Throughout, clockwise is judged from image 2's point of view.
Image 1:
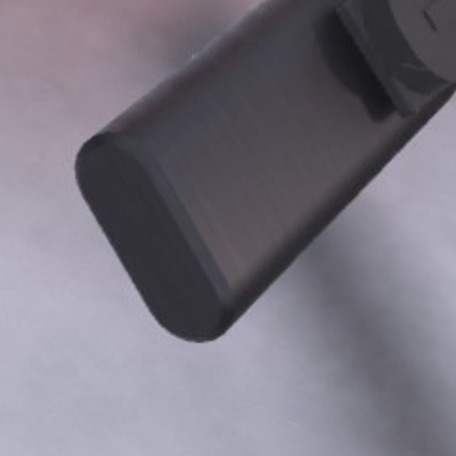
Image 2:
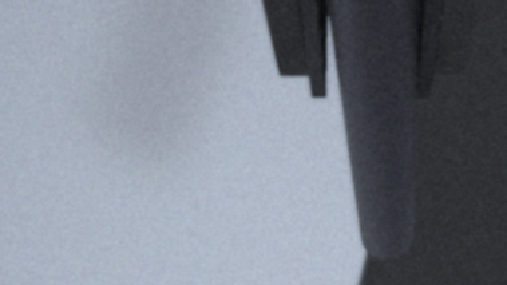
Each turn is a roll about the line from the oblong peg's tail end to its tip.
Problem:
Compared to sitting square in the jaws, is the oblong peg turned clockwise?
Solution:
no
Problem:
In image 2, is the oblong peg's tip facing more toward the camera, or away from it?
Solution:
away
